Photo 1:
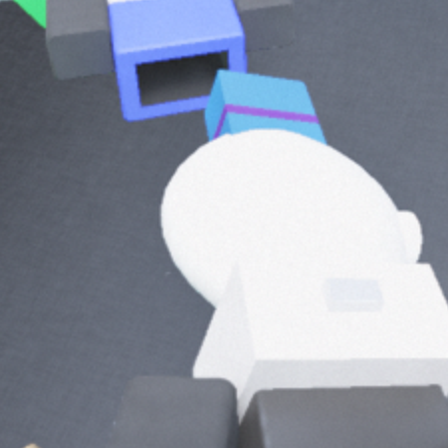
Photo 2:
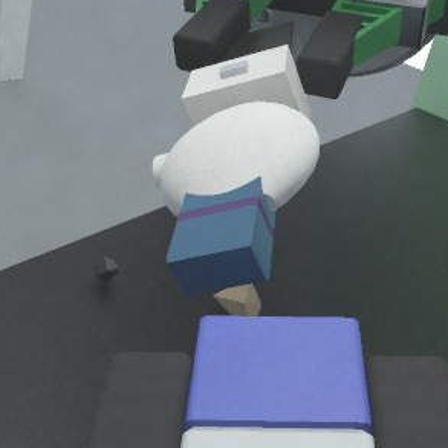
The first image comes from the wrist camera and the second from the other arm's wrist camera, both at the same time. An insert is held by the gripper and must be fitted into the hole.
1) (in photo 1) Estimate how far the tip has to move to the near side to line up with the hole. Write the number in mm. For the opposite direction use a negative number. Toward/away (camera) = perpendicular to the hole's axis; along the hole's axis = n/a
-1.7
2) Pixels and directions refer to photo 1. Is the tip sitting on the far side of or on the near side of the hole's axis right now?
Near side
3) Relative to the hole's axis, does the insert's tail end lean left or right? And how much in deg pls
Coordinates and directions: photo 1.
Left, 2 degrees
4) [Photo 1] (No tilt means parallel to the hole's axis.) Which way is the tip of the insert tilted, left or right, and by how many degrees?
Right, 2 degrees
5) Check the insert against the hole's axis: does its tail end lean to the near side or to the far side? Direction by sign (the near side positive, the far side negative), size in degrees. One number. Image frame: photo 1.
3
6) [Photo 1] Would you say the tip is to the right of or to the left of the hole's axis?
Right
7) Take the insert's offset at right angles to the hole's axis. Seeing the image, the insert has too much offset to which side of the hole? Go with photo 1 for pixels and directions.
The right
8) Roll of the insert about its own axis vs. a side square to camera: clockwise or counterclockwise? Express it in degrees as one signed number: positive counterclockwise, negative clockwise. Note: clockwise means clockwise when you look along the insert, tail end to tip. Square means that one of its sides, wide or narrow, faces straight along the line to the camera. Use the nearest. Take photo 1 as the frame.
-29
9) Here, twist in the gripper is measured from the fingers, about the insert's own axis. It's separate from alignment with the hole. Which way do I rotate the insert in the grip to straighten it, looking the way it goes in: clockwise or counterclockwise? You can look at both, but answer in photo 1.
counterclockwise
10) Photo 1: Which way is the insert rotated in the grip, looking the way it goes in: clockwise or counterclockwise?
clockwise
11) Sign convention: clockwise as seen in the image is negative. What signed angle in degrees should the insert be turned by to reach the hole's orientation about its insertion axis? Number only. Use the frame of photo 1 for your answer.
19
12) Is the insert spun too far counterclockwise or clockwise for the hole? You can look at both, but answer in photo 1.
Clockwise
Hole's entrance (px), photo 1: (184, 78)
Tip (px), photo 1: (254, 95)
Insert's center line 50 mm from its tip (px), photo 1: (345, 440)
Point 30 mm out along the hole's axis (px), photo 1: (220, 233)
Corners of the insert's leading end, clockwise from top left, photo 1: (219, 69), (300, 81), (286, 119), (206, 109)
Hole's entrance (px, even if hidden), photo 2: (278, 352)
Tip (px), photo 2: (217, 271)
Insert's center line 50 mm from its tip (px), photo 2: (253, 84)
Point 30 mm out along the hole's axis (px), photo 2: (280, 197)
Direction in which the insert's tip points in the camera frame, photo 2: [-0.06, 0.51, -0.86]
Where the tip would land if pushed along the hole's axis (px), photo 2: (208, 334)
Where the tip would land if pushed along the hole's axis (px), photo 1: (240, 53)
